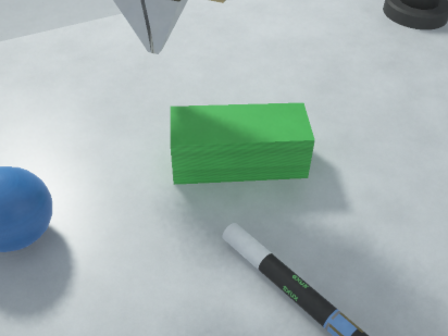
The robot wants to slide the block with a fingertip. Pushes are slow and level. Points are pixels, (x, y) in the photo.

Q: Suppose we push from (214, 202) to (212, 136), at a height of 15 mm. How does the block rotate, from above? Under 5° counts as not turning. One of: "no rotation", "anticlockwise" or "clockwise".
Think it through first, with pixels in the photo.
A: In the photo, it goes mostly up.
The center of mass is at (240, 142). Projected to the push's height, it's at (239, 149).
The push's line passes left of the center of mass.
Pushing up, left of the center of mass, turns it clockwise.
Answer: clockwise
